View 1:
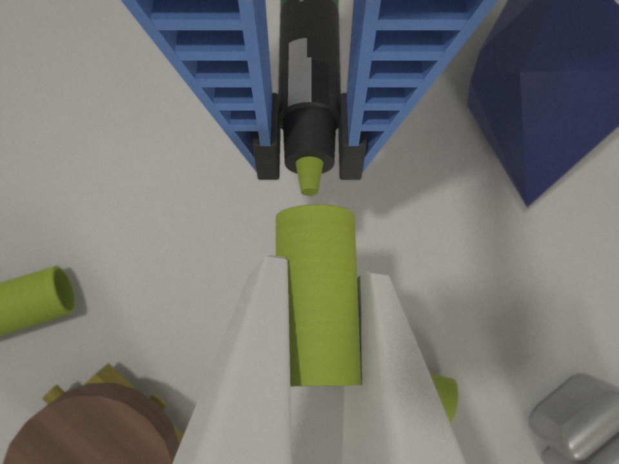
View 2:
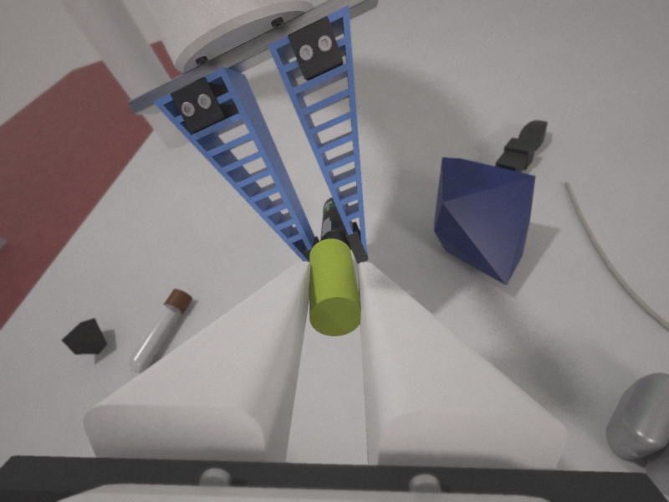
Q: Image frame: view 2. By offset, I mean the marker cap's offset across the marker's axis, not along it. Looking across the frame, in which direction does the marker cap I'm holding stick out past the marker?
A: To the left.
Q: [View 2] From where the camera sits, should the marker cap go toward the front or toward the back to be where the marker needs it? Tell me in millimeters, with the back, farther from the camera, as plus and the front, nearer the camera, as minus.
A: +9.9 mm
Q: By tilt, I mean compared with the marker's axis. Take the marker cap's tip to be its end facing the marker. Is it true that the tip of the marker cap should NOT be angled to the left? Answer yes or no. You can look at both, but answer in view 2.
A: yes
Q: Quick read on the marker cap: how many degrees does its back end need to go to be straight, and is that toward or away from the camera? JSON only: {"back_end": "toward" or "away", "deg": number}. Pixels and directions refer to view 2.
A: {"back_end": "toward", "deg": 6.4}
